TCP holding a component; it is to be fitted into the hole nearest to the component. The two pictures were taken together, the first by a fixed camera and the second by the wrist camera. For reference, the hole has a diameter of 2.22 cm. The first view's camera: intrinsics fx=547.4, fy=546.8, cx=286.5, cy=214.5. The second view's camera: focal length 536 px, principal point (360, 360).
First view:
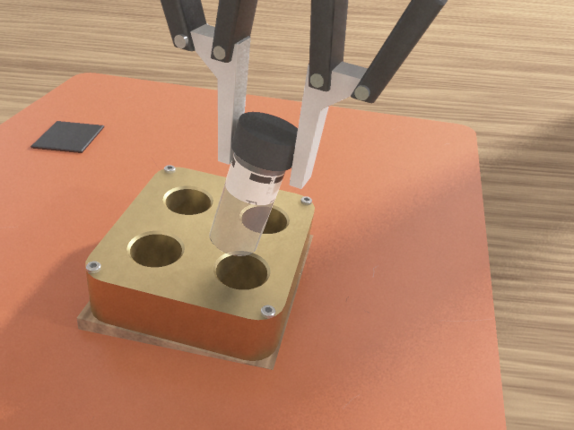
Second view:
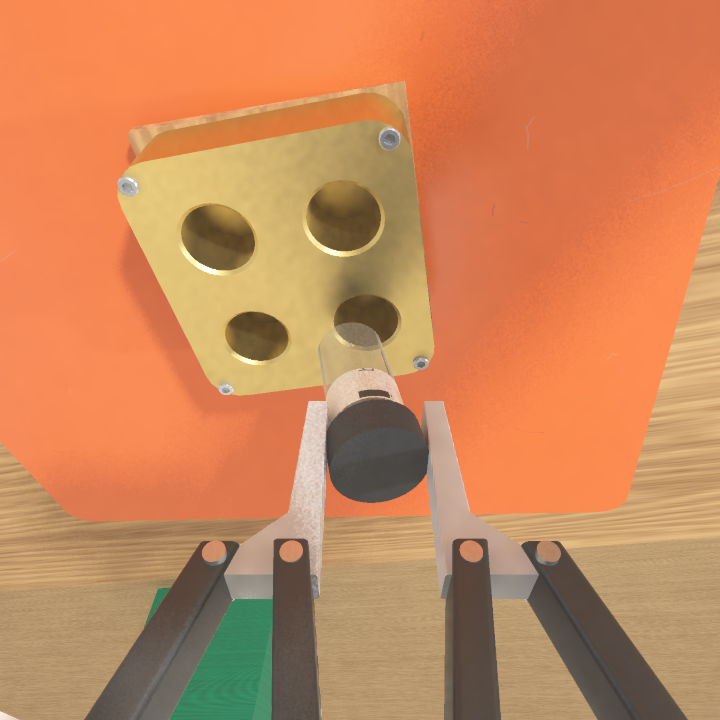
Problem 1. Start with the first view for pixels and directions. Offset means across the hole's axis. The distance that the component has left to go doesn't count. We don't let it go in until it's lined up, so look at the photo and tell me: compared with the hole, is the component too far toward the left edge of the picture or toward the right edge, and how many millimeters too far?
Toward the left edge, 5.0 mm
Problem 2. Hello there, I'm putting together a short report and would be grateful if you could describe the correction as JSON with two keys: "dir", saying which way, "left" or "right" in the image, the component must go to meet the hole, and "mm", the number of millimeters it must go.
{"dir": "right", "mm": 5.0}
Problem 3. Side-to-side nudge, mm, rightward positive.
5.0 mm
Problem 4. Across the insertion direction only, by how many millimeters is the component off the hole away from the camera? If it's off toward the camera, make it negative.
+2.2 mm
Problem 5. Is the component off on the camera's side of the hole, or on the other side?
the other side
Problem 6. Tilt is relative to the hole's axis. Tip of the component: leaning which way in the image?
Left
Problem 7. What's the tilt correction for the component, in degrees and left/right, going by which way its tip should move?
11° right
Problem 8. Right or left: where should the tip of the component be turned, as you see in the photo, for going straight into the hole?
right
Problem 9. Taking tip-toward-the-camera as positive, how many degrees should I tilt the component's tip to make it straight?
-3 degrees
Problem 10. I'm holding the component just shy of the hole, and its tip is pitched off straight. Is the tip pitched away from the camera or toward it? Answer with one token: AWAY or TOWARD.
TOWARD
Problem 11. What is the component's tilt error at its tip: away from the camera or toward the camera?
The tip is off by 3° toward the camera.
